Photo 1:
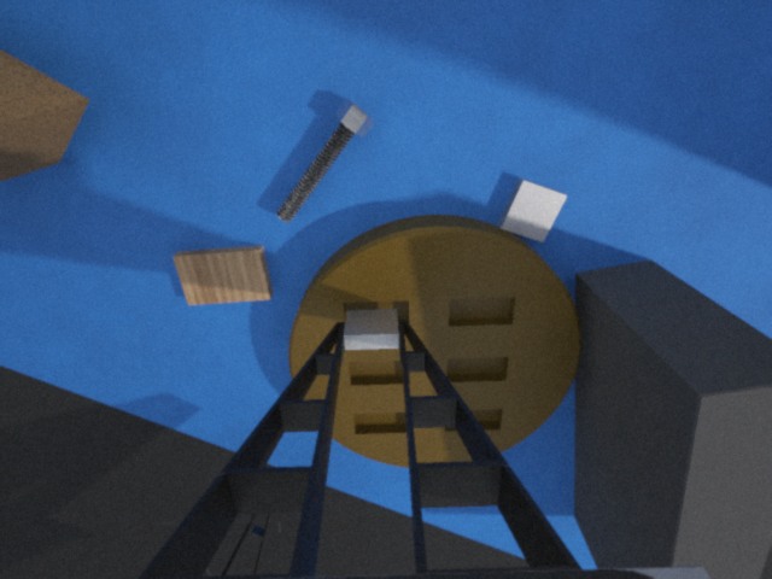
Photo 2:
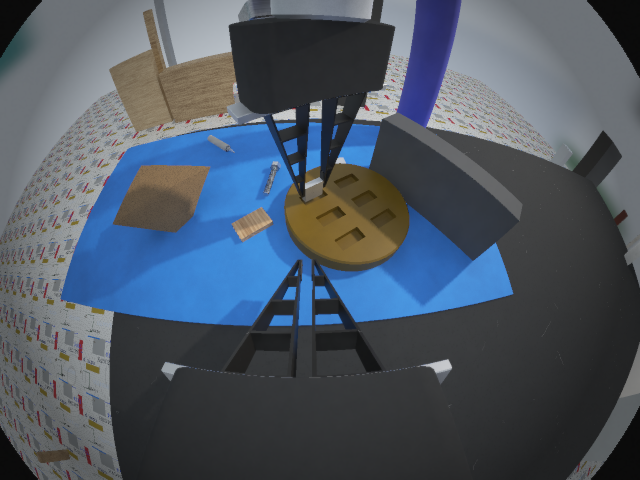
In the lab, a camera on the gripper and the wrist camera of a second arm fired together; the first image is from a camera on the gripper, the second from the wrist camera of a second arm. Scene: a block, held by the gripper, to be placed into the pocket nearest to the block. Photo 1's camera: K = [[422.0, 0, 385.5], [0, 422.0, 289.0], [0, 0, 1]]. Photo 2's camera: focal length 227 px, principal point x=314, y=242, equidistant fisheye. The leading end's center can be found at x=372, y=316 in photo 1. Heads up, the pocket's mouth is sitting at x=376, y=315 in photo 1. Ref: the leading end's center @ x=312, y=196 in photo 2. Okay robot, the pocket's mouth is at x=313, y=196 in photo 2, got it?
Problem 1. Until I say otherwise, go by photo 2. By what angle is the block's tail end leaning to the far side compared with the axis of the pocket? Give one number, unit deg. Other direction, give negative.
0
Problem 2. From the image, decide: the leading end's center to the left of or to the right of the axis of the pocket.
left
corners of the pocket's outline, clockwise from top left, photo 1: x=343, y=302, x=409, y=300, x=409, y=327, x=345, y=329
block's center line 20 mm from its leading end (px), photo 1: x=371, y=340
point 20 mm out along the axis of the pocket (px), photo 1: x=376, y=339
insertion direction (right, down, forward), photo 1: [-0.01, -0.44, 0.90]
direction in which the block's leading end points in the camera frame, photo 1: [-0.01, -0.44, 0.90]
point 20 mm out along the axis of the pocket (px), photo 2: x=314, y=183
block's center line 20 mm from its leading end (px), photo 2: x=312, y=183
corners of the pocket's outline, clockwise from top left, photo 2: x=298, y=197, x=320, y=187, x=328, y=195, x=305, y=205
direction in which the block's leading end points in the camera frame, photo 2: [-0.04, 0.50, 0.87]
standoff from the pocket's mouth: 1 mm
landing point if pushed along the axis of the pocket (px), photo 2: x=312, y=196
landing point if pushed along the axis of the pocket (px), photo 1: x=372, y=315
